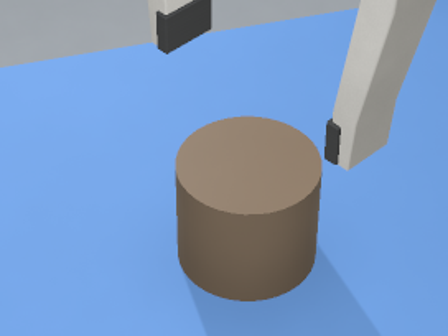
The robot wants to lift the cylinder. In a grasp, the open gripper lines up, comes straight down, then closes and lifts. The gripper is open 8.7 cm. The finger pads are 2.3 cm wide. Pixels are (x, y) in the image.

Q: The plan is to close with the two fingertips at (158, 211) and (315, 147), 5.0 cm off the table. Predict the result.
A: It's held firmly, and lifts cleanly.
